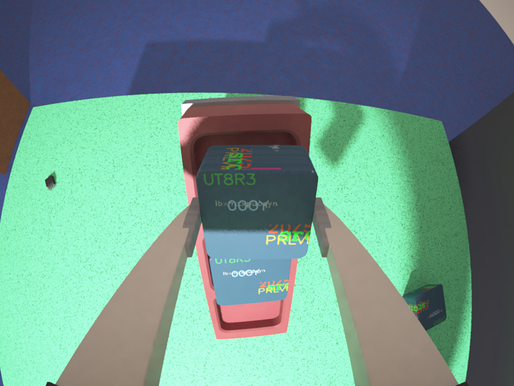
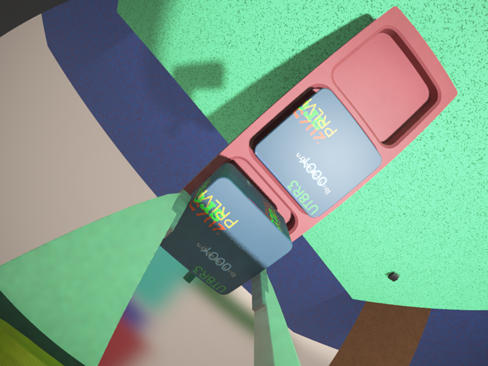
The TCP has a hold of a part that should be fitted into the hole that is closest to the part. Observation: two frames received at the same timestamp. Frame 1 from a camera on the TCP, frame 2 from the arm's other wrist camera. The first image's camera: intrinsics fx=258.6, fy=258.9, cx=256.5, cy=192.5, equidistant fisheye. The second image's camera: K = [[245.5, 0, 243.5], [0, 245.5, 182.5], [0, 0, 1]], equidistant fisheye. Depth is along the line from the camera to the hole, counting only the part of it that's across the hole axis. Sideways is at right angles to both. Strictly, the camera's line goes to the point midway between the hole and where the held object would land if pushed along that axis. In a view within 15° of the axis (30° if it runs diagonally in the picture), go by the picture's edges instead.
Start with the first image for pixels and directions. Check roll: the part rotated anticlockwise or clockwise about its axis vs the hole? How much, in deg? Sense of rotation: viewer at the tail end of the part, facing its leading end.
0°
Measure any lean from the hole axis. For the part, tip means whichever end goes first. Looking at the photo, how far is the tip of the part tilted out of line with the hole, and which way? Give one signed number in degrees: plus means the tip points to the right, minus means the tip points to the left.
8°
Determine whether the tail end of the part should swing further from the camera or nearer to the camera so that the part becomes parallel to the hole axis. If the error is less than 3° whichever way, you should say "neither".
neither
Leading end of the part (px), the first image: [256, 188]
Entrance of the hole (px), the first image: [246, 182]
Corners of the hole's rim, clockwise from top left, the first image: [191, 137], [298, 132], [292, 219], [202, 226]
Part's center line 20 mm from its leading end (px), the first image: [256, 207]
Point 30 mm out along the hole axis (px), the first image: [251, 207]
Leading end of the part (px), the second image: [226, 219]
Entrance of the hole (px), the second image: [235, 218]
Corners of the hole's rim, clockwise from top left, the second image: [175, 212], [237, 153], [300, 223], [234, 271]
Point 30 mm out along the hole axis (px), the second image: [227, 237]
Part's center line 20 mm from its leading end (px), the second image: [224, 234]
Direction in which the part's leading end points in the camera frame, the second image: [0.01, -0.30, 0.95]
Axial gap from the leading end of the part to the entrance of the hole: 11 mm
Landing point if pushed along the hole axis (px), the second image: [229, 213]
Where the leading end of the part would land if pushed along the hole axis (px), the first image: [254, 181]
